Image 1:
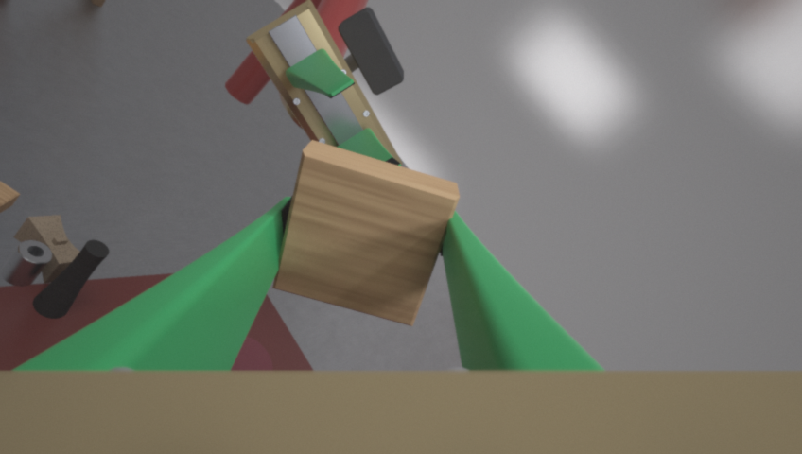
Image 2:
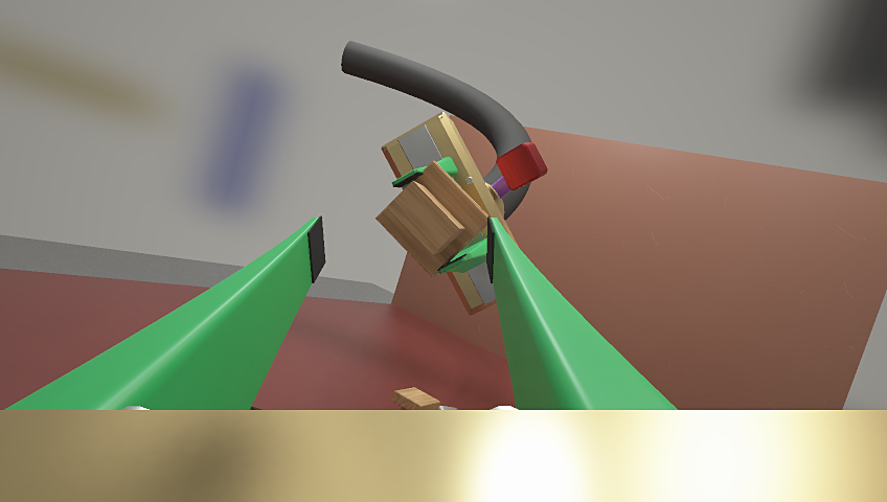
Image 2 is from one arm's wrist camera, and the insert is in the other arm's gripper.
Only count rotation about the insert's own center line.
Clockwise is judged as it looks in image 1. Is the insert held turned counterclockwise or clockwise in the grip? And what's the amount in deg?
16° clockwise
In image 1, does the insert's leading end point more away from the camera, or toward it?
Away
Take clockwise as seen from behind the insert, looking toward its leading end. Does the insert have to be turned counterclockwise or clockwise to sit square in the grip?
Counterclockwise
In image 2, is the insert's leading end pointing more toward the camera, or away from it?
Toward
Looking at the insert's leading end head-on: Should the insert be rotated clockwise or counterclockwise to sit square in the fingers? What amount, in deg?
16° clockwise
